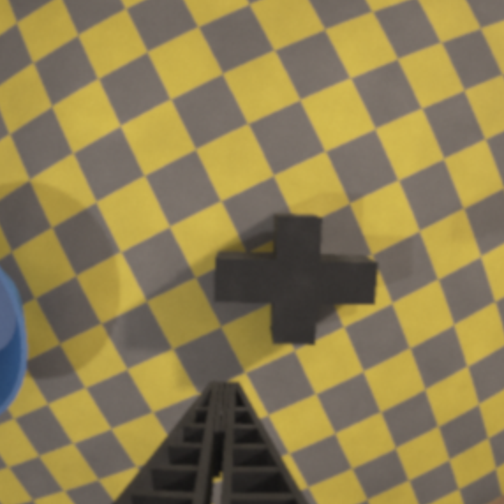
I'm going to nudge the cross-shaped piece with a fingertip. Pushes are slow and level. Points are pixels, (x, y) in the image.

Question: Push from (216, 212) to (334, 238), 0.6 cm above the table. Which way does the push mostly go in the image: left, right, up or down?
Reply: right

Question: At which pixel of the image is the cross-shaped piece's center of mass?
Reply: (294, 277)

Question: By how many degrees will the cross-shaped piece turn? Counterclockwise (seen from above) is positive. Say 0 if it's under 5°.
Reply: -46
